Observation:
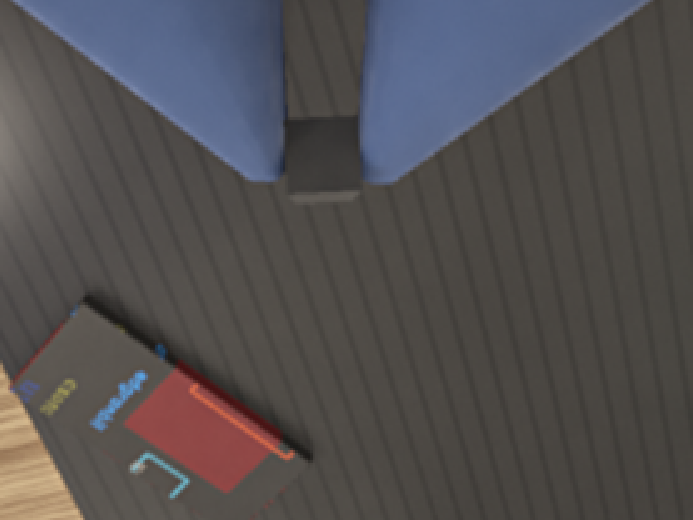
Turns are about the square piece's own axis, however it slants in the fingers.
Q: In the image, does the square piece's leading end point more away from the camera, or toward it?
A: away
